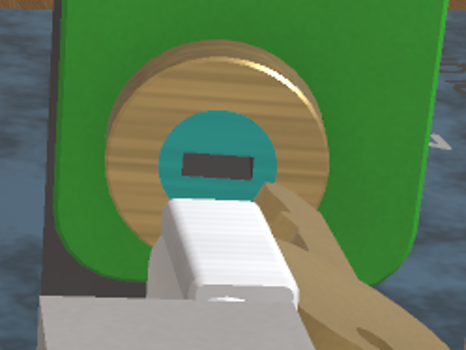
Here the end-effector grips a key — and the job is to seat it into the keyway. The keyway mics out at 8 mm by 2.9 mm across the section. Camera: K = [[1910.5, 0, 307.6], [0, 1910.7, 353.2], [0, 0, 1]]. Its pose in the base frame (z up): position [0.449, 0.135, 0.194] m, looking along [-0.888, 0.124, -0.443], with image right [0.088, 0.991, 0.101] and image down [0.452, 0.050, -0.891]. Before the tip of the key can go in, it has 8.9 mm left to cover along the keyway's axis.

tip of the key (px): (281, 198)
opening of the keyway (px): (217, 166)
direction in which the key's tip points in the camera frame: [-0.18, -0.38, 0.91]
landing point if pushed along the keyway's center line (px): (277, 168)
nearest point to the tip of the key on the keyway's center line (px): (220, 196)
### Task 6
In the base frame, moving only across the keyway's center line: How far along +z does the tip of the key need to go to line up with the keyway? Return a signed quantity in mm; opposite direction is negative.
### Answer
-0.3
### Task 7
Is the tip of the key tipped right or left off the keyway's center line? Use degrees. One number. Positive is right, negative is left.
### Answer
-6
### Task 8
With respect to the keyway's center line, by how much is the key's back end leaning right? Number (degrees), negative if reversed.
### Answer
+6
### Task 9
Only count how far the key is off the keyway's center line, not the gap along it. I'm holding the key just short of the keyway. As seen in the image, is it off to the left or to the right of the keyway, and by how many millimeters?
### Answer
To the right, 6.7 mm
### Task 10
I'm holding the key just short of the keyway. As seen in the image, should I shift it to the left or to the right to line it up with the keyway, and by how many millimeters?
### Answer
To the left, 6.7 mm
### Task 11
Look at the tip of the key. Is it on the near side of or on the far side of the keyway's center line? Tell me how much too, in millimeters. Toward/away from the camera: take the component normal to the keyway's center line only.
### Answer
1.1 mm to the far side
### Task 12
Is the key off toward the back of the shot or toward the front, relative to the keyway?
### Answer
Toward the back
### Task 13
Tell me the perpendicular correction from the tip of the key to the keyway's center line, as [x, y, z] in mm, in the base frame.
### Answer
[-0.1, -6.8, -0.3]
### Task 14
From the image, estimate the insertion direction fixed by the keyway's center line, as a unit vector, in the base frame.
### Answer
[-1.00, 0.02, 0.00]
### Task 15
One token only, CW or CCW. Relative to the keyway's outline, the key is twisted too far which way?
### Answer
CW
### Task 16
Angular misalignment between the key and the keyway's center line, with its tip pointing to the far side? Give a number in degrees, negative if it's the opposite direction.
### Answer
+3
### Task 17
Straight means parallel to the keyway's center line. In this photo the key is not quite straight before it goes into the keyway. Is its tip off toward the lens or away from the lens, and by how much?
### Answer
Away from the lens, 3°
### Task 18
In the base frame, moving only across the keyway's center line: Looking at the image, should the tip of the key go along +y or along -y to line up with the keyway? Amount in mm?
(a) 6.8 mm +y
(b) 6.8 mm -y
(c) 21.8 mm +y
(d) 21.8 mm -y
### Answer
b
